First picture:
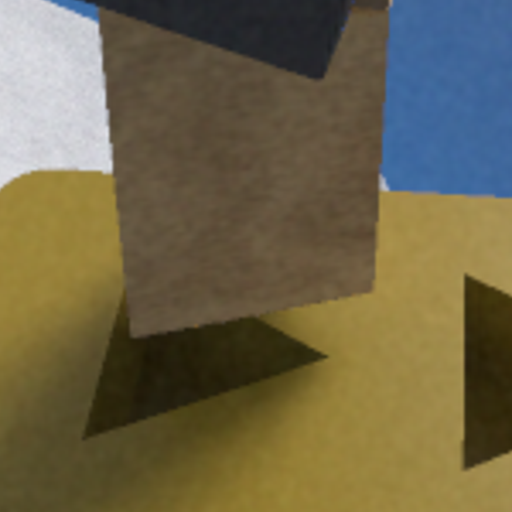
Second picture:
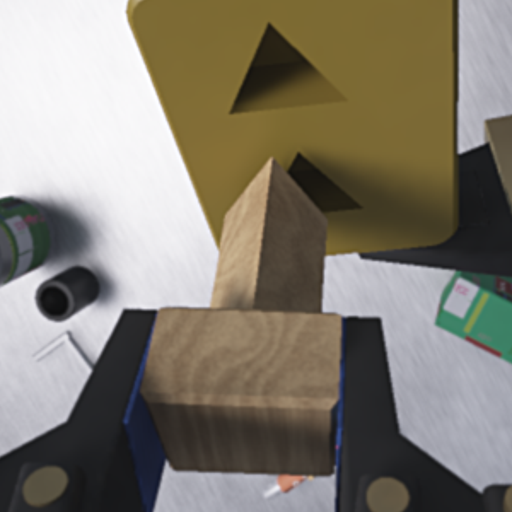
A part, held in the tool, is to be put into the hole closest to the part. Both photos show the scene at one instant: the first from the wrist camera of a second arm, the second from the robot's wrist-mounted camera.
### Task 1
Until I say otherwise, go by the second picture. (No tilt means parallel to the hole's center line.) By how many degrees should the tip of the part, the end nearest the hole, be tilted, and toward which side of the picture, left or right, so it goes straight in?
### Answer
4° to the left

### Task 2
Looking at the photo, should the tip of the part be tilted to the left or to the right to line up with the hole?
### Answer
To the left.

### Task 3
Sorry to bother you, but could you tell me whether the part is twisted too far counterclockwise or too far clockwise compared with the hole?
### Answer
Clockwise

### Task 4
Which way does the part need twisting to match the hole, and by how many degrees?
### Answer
Counterclockwise, 8°

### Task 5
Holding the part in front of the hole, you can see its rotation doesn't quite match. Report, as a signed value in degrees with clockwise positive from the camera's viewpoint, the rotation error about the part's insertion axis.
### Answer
+8 degrees

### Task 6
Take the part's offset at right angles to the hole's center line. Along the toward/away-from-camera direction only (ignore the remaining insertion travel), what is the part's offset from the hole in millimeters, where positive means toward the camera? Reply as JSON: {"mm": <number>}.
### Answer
{"mm": 2.8}

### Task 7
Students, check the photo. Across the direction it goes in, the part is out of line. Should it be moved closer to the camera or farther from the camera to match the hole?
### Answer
Farther

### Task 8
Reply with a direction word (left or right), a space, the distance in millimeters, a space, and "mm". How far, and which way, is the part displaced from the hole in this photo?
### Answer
left 5.9 mm

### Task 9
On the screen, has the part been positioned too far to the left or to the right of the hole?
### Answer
It has been positioned too far to the left.
